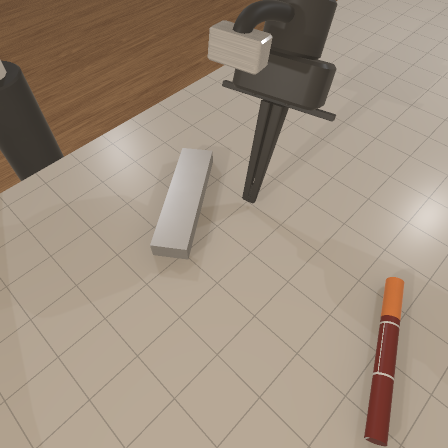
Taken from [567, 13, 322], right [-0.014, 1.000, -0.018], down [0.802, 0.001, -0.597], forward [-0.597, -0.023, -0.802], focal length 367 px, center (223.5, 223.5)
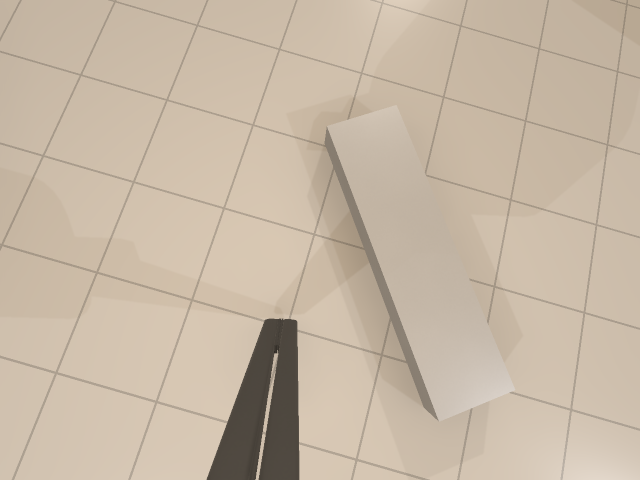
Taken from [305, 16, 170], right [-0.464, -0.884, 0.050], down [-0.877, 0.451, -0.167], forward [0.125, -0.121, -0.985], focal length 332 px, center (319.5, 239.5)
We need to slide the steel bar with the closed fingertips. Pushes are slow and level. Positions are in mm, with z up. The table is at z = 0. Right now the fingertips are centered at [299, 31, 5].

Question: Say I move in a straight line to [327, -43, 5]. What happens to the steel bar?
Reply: It slides, and turns clockwise by about 20° (seen from above).

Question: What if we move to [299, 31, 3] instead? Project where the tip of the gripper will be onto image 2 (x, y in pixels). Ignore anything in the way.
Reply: [281, 321]

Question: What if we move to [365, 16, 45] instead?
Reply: [233, 157]

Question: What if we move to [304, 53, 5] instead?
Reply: [235, 335]

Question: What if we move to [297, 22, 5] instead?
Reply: [300, 315]

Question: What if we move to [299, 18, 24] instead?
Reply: [306, 310]
